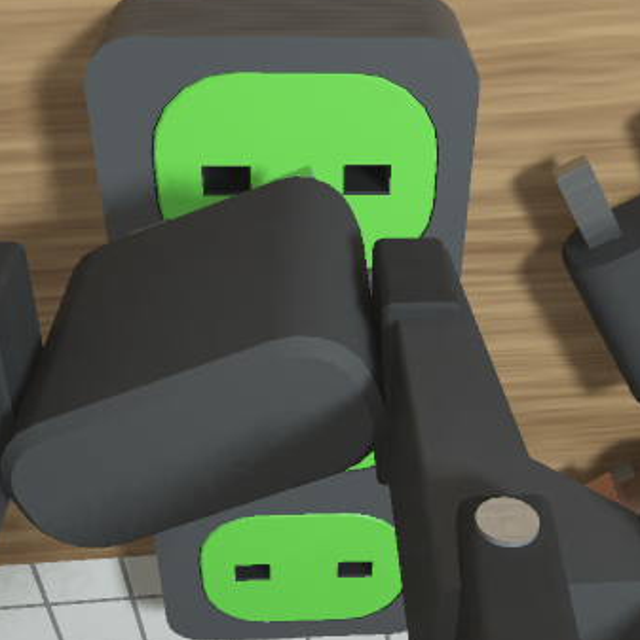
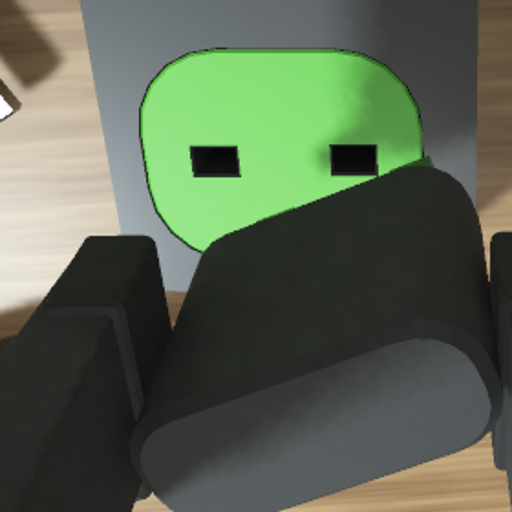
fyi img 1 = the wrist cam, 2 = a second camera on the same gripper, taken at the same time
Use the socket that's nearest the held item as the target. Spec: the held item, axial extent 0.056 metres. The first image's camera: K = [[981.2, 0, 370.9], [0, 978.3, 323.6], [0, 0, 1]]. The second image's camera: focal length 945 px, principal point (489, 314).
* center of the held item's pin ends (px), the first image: (224, 209)
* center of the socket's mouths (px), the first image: (297, 180)
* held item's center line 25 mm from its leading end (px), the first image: (213, 296)
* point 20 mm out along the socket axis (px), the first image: (297, 248)
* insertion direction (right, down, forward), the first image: [-0.06, -0.60, 0.80]
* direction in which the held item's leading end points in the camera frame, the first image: [-0.07, -0.54, 0.84]
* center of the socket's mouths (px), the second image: (285, 160)
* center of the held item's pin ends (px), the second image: (347, 198)
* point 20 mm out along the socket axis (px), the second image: (268, 207)
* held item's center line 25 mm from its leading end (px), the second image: (336, 282)
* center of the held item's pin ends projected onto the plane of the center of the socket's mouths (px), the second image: (351, 171)
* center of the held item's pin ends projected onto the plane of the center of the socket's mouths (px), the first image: (228, 170)
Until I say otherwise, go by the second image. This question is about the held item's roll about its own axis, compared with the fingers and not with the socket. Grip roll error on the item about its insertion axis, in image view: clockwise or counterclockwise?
counterclockwise
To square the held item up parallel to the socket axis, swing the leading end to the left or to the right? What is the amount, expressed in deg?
1° right
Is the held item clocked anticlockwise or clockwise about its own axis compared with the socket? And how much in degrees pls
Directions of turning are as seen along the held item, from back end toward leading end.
22° anticlockwise
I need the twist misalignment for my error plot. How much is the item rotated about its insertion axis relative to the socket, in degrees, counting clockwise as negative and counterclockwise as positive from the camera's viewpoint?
22°
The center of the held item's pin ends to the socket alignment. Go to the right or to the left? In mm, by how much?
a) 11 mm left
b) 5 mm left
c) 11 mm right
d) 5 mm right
a
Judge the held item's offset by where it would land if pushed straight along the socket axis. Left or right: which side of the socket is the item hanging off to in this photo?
right
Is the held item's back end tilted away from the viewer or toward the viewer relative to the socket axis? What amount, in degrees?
4° away
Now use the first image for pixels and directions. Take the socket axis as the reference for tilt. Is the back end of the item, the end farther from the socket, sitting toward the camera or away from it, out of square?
Toward the camera
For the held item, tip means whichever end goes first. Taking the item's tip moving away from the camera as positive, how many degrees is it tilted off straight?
4°
